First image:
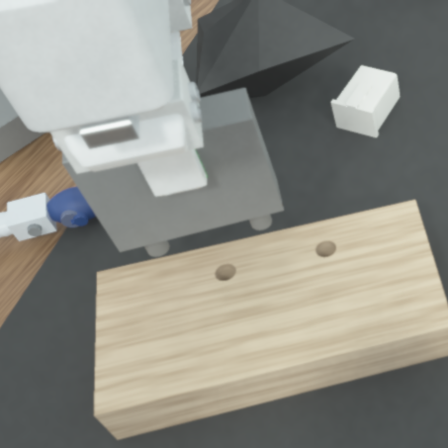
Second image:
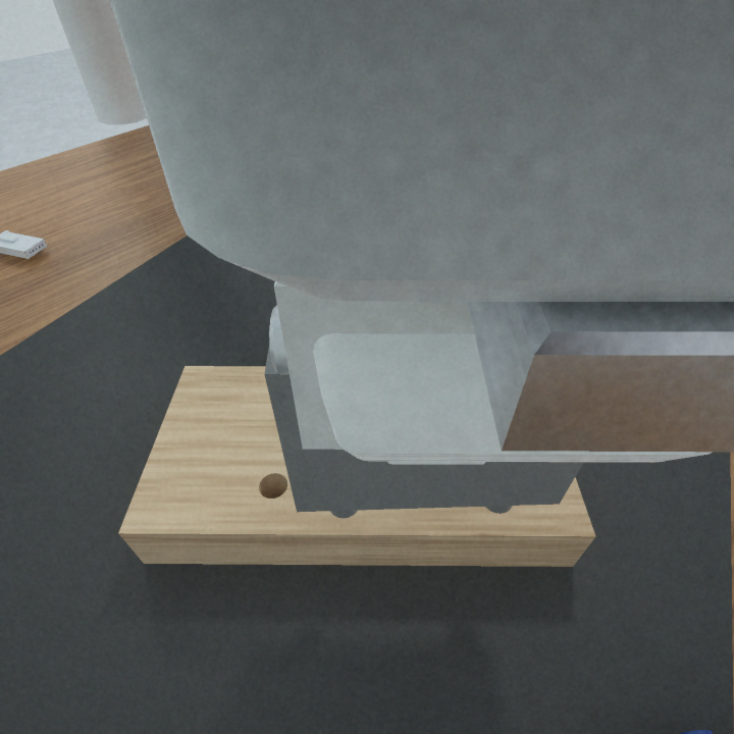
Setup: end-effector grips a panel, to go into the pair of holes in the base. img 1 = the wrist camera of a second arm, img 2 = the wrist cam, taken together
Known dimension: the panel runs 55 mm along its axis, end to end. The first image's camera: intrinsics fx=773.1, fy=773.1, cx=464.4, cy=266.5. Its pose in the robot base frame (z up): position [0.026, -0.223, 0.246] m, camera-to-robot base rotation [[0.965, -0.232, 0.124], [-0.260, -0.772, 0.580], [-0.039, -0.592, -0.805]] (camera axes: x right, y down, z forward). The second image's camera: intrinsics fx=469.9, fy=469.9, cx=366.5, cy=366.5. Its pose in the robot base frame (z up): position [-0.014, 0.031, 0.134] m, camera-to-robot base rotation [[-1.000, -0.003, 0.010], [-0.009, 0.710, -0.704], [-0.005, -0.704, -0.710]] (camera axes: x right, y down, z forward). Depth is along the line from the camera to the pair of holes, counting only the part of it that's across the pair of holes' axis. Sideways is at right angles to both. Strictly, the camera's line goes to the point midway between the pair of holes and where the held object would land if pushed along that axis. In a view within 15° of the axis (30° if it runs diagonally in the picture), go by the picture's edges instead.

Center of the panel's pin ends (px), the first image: [211, 236]
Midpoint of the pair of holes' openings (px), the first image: [276, 260]
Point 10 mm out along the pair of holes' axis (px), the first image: [269, 243]
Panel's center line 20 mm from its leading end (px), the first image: [193, 199]
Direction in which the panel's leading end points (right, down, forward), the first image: [0.04, 0.60, 0.80]
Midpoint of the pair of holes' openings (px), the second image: [341, 486]
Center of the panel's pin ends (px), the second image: [420, 502]
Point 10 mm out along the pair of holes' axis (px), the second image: [339, 465]
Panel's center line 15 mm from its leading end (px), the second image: [425, 469]
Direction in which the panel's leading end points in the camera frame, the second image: [0.01, 0.70, 0.71]
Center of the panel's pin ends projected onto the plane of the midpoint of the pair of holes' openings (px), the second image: [417, 521]
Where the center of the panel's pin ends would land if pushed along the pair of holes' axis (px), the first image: [219, 252]

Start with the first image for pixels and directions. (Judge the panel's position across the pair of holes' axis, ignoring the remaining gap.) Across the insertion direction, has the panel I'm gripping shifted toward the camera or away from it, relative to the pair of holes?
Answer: It has shifted away from the camera.

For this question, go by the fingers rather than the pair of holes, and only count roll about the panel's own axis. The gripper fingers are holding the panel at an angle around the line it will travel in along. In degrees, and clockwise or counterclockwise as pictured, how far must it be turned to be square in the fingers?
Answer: 2 degrees, clockwise

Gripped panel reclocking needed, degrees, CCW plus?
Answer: -2°

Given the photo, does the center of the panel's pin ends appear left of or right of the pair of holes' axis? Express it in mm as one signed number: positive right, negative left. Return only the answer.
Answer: -17.7

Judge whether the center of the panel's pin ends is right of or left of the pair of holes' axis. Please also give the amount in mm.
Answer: Left, 17.7 mm

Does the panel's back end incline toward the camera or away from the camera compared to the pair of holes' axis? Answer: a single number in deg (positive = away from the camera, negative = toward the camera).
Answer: 0

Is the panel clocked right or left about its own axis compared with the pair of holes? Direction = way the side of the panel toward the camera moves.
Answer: Right

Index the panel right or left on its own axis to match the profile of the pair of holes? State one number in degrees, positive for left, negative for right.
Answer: 2
